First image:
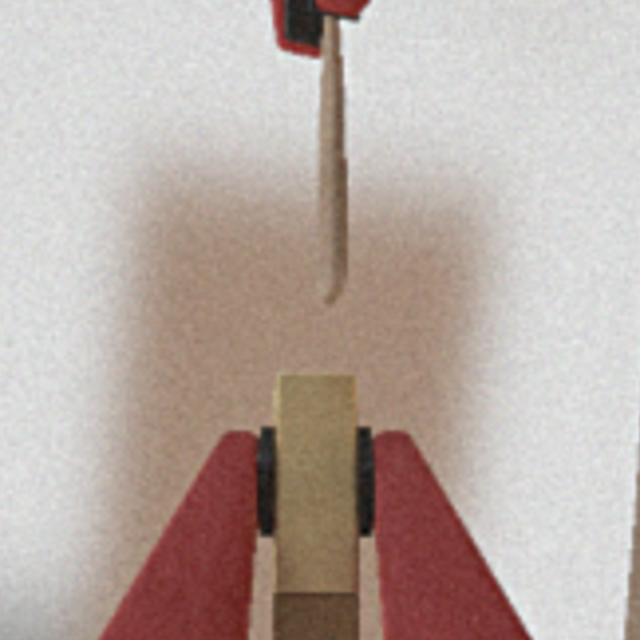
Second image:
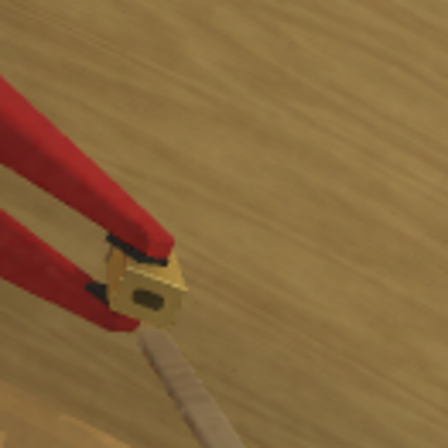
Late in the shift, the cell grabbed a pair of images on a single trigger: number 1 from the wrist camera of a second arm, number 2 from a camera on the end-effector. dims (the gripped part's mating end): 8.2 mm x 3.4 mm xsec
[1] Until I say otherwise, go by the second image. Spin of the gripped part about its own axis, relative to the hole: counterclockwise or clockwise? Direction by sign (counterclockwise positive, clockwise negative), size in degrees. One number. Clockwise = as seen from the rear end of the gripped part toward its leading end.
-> 25
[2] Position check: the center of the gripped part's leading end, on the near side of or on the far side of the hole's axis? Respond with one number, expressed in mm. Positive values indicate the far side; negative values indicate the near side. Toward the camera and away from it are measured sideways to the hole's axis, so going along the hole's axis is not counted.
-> 2
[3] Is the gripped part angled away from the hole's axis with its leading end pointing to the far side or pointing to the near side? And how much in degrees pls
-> Near side, 8 deg
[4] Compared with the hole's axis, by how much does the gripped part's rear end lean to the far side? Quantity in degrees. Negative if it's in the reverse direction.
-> 8
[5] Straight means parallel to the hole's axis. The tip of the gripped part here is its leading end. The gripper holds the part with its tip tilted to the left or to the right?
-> The tip is tilted to the left.
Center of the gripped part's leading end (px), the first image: [332, 296]
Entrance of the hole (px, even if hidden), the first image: [316, 398]
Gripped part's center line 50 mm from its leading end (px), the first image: [332, 120]
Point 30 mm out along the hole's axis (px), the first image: [316, 245]
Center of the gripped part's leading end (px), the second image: [149, 334]
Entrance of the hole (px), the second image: [148, 299]
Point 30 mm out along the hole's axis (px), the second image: [156, 338]
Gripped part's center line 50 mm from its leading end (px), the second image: [214, 433]
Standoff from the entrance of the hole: 20 mm
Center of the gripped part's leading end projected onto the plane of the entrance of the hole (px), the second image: [144, 309]
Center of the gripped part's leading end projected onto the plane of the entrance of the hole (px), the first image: [333, 398]
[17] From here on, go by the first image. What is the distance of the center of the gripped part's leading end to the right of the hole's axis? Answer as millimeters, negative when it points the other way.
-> 3
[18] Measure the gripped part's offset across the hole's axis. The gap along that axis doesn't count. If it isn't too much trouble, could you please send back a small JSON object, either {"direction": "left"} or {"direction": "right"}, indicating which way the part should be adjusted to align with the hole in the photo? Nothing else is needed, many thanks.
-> {"direction": "left"}
